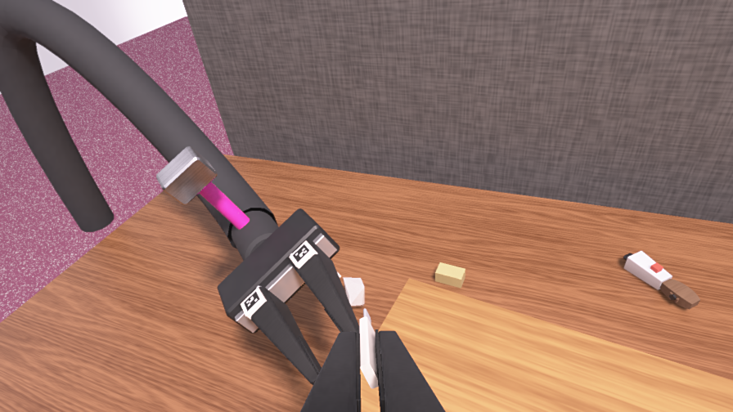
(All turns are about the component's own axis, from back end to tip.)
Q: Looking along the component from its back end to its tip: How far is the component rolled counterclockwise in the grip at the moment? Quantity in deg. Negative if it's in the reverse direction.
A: +23
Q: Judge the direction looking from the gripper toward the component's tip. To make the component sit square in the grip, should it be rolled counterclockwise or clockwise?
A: clockwise
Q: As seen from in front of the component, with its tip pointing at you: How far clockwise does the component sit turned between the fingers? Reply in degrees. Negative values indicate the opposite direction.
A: +23
